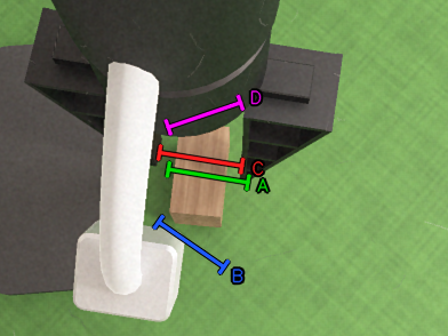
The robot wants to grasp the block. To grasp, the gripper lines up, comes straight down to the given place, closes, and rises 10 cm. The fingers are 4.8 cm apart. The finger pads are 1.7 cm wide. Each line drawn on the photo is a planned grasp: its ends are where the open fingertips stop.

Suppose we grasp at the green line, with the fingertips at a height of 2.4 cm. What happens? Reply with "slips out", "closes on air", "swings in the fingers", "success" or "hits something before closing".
success
